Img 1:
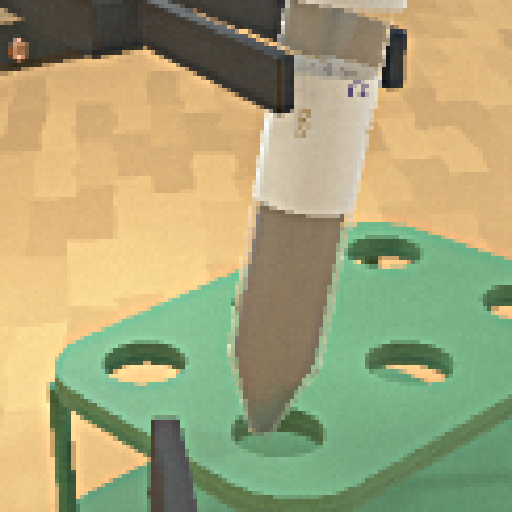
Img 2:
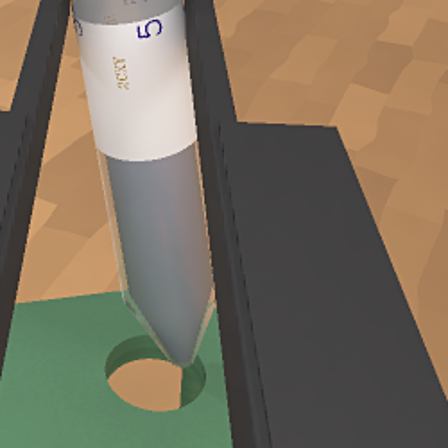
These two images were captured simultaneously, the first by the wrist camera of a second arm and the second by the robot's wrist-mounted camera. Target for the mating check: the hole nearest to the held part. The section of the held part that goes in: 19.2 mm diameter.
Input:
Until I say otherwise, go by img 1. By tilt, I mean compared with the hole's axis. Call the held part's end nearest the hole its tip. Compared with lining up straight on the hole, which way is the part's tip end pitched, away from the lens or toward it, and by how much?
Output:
Toward the lens, 6°

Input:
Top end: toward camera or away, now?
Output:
away

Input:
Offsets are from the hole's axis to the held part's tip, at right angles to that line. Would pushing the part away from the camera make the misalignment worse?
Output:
No

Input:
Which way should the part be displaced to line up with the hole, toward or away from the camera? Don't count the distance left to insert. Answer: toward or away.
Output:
away

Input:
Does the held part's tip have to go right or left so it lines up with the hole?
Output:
right

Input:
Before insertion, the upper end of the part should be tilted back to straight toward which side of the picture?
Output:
Left

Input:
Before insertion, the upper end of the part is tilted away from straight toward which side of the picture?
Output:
Right
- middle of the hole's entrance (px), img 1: [278, 431]
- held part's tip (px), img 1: [259, 432]
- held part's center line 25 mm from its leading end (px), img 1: [280, 323]
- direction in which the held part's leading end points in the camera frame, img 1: [-0.08, 0.90, 0.43]
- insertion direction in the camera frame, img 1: [0.09, 0.87, 0.49]
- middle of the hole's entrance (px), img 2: [155, 370]
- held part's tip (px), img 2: [182, 358]
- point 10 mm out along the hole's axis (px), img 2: [157, 329]
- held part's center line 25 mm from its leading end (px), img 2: [165, 252]
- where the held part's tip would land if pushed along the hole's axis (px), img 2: [181, 367]
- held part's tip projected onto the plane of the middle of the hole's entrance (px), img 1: [259, 441]
